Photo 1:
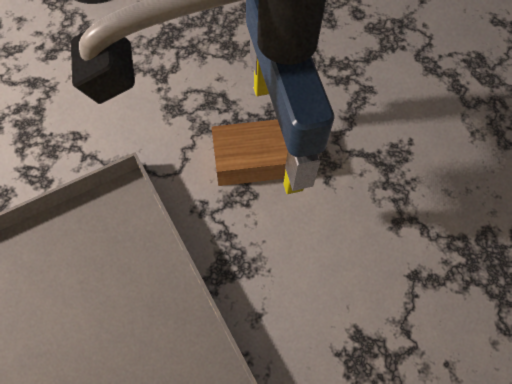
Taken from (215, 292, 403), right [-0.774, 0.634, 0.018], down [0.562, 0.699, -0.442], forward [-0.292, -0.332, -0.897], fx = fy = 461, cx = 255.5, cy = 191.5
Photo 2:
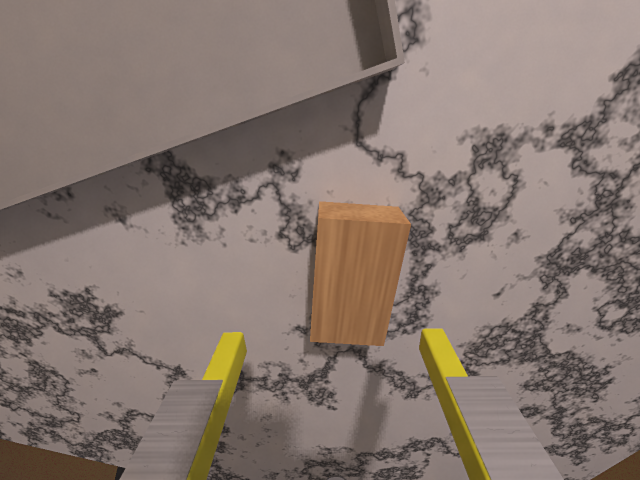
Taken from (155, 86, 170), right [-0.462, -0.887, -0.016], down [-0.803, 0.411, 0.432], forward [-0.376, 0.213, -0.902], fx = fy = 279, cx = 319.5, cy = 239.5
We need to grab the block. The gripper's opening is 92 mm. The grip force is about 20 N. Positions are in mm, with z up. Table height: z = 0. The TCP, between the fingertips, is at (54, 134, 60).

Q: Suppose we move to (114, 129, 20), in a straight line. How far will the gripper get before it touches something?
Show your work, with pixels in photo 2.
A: Path of the gripper's tip: (331, 340) to (291, 214)
Height above the table: 60 mm to 20 mm
After 56 mm, a finger hits the block at (384, 249).
Answer: About 56 mm

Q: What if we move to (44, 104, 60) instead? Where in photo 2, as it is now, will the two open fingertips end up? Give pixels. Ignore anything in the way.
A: (305, 335) and (483, 332)

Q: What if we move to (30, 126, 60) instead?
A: (282, 365) and (448, 363)

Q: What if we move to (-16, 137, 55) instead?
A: (305, 409) and (449, 408)
